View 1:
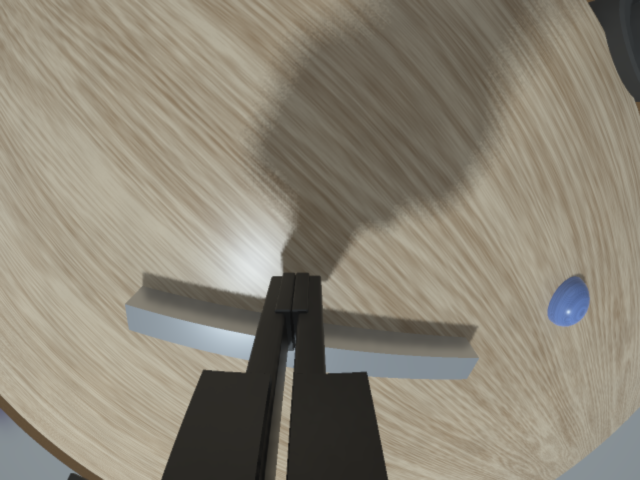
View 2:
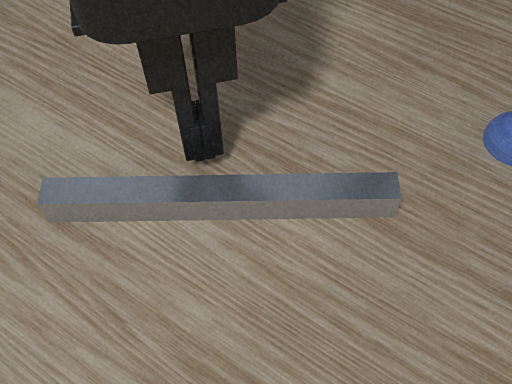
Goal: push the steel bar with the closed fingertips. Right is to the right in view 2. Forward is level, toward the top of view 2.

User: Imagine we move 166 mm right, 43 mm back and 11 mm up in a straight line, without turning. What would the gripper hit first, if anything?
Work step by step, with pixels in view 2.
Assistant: Path of the gripper's tip: [203, 147] to [490, 193]
Height above the table: 14 mm to 26 mm
After 58 mm, a finger hits the steel bar at [289, 173].
Answer: The steel bar
